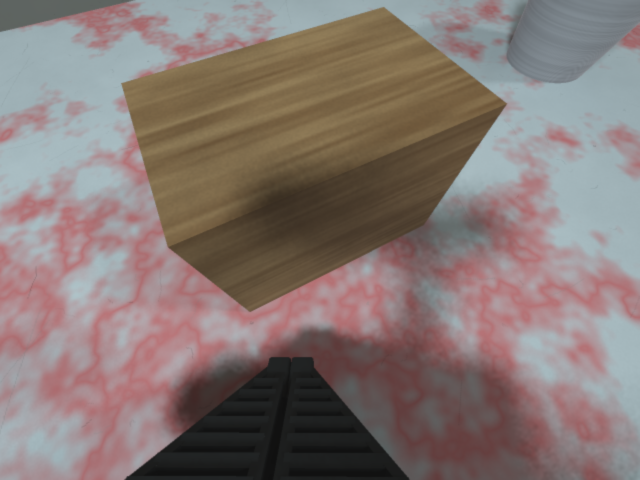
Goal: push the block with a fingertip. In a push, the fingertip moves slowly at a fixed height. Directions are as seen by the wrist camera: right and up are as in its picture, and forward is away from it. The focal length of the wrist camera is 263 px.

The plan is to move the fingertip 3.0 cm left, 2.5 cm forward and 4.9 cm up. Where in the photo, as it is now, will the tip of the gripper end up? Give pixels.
(225, 219)

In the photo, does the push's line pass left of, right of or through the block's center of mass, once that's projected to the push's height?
Left of it

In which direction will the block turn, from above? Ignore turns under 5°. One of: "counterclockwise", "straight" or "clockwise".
clockwise

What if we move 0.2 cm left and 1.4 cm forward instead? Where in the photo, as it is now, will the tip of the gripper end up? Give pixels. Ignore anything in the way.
(289, 348)
